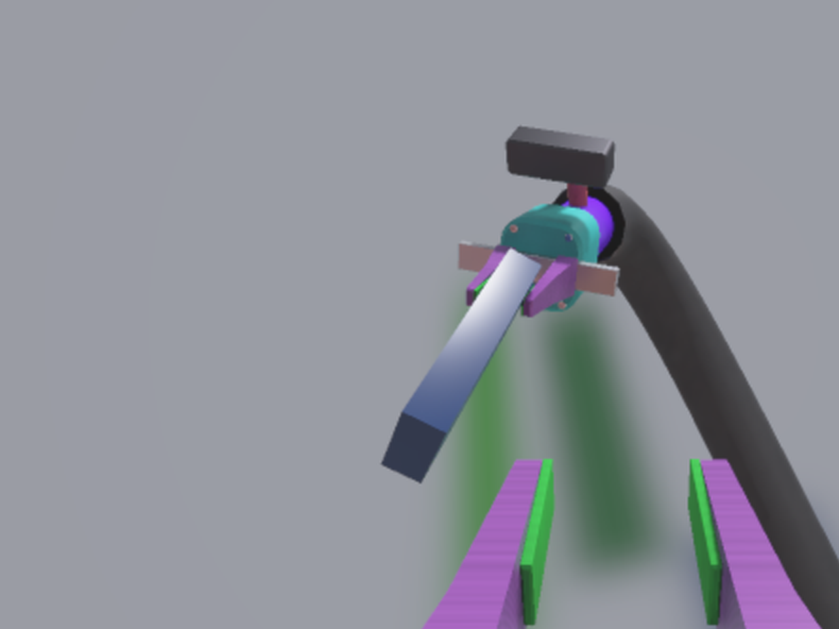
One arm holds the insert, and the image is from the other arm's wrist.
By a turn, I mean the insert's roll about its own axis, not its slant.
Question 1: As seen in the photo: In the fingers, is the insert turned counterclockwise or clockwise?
clockwise
